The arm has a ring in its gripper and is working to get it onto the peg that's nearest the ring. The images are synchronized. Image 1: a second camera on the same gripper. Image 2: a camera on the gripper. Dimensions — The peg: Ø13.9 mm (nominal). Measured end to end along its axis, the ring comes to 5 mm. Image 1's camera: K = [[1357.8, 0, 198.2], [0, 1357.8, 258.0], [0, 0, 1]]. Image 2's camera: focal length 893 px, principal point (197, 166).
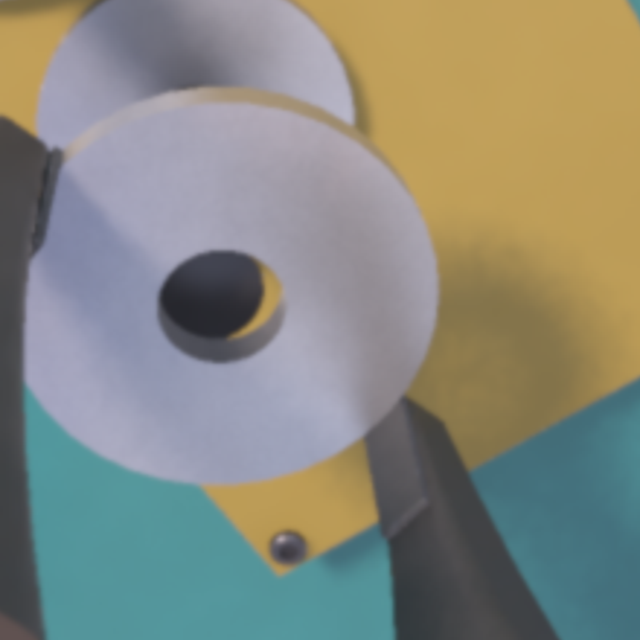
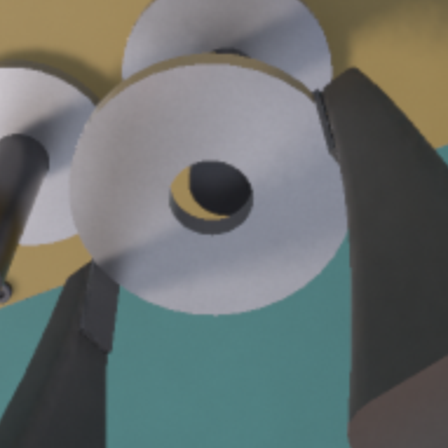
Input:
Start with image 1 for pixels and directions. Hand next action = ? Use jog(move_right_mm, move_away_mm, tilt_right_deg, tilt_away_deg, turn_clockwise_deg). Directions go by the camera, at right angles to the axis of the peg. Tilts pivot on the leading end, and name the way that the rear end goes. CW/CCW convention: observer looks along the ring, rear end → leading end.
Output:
jog(-1.7, 3.0, 0, 0, 0)
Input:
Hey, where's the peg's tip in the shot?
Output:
(205, 291)
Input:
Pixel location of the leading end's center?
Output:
(219, 285)
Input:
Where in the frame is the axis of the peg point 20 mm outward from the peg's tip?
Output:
(211, 382)
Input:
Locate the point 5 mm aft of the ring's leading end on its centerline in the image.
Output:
(221, 306)
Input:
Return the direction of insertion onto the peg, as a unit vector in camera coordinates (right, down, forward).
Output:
[-0.02, -0.45, 0.89]
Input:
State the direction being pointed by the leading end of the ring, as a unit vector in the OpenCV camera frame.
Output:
[-0.02, -0.45, 0.89]
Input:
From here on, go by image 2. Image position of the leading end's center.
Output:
(211, 183)
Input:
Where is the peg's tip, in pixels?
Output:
(227, 182)
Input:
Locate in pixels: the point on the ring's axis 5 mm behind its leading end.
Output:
(211, 197)
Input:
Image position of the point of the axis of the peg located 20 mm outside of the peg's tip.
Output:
(227, 242)
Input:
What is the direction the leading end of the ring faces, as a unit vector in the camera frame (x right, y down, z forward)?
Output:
[0.03, -0.46, 0.89]
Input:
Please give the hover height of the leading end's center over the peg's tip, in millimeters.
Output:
4
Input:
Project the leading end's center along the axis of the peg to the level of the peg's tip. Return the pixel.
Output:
(211, 172)
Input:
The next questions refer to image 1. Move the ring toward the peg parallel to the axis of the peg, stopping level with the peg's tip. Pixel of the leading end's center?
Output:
(218, 268)
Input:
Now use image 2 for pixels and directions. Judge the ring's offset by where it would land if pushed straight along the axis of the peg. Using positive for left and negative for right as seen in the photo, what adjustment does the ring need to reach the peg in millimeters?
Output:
-3 mm
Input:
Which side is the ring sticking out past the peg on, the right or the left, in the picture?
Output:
left
